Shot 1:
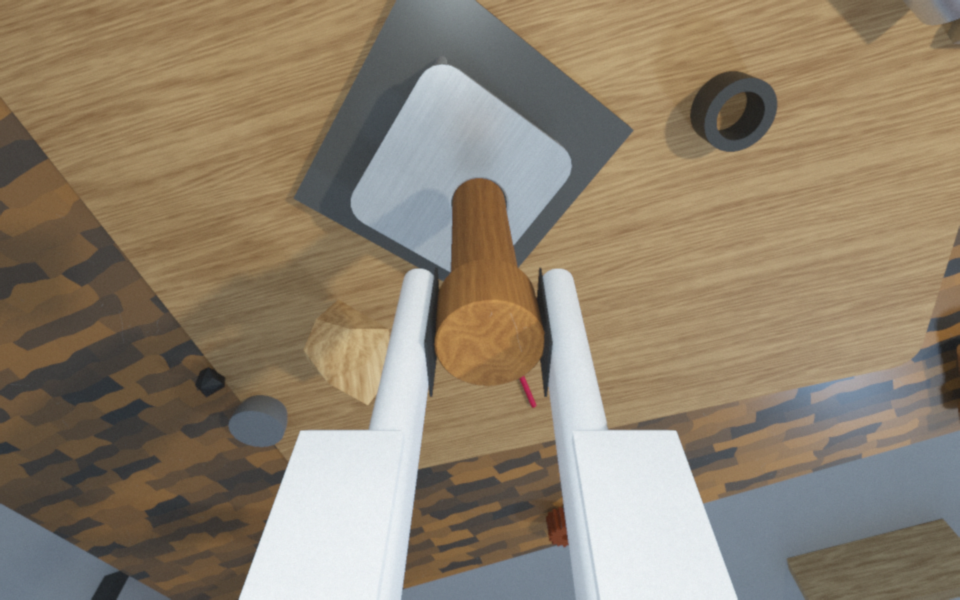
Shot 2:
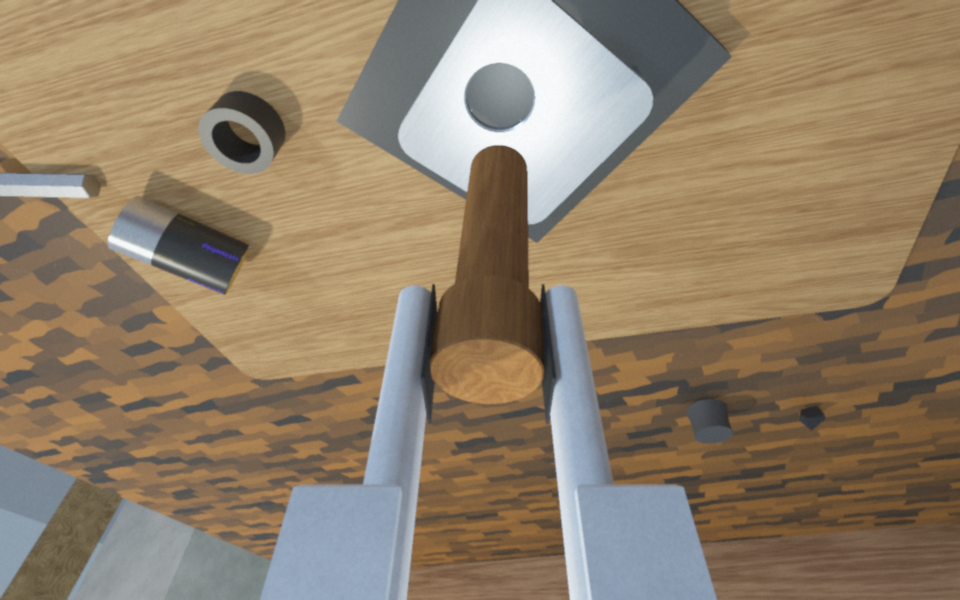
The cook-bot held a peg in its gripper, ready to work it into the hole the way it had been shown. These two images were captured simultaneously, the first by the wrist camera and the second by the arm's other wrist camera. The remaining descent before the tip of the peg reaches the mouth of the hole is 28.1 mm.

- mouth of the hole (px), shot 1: [479, 205]
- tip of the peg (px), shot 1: [478, 203]
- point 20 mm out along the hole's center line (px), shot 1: [480, 224]
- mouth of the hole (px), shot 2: [499, 99]
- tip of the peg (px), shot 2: [498, 170]
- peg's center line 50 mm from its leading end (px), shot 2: [493, 263]
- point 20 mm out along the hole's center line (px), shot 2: [497, 125]
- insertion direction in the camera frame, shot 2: [0.05, -0.73, 0.68]
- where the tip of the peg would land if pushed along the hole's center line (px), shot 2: [501, 132]
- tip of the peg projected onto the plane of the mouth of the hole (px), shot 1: [476, 177]
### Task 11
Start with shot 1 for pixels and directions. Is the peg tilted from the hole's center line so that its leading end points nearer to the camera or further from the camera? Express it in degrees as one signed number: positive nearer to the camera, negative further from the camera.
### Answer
0
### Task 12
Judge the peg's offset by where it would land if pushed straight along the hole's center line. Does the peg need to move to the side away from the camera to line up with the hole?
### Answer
Yes
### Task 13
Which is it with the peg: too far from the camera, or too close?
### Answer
Too close to the camera, 13.4 mm.
